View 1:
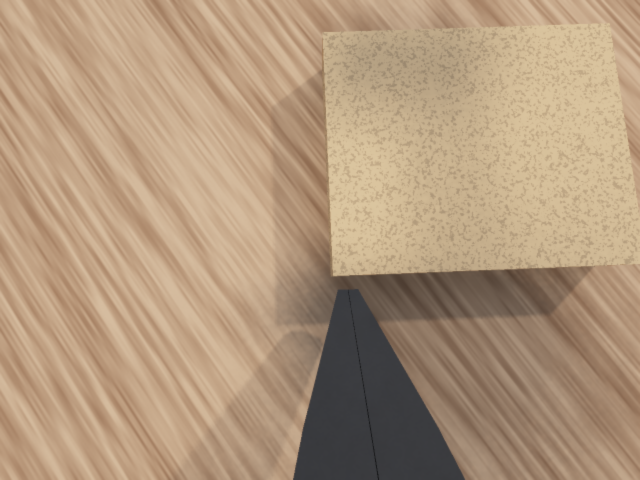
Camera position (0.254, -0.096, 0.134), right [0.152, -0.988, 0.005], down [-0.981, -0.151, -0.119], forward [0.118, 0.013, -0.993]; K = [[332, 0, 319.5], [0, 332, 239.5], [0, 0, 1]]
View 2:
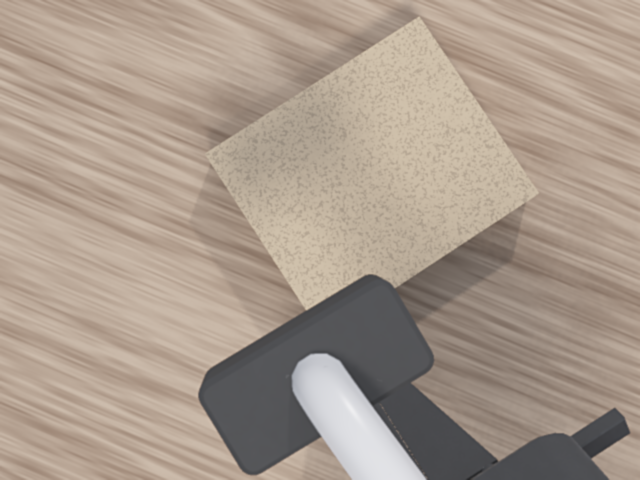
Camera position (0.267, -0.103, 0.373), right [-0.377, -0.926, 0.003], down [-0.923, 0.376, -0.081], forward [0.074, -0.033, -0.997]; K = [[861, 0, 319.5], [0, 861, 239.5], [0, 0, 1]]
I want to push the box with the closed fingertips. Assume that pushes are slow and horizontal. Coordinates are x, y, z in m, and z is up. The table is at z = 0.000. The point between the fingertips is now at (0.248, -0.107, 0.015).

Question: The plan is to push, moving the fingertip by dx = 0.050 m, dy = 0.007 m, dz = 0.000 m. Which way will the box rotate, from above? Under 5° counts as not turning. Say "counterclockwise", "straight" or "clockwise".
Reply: clockwise
